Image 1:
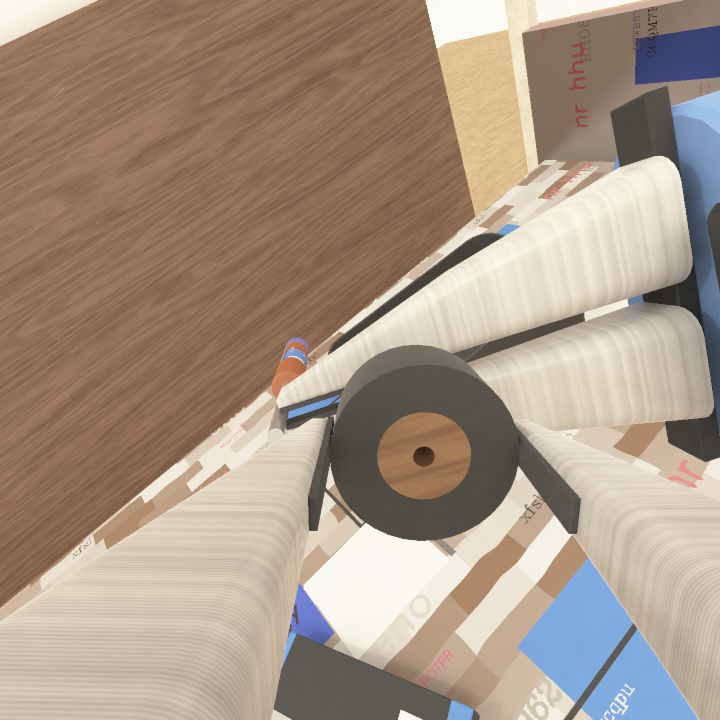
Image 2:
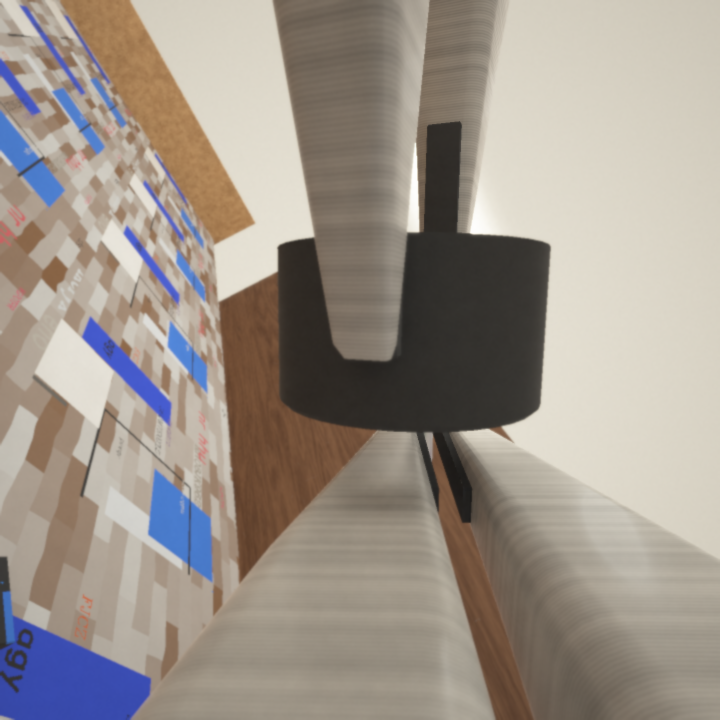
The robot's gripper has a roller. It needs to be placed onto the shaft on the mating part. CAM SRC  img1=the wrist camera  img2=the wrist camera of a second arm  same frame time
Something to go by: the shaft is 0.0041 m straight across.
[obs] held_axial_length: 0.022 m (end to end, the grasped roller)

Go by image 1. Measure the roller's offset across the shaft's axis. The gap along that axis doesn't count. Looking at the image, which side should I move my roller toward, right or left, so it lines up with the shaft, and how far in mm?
Left, 33.9 mm

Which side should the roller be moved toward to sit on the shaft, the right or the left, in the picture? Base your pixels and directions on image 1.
left

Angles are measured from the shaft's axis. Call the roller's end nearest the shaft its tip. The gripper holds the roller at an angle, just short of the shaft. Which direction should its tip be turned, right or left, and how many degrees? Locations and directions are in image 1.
Left, 6 degrees

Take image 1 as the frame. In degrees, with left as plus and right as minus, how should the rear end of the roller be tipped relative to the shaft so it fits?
-6°
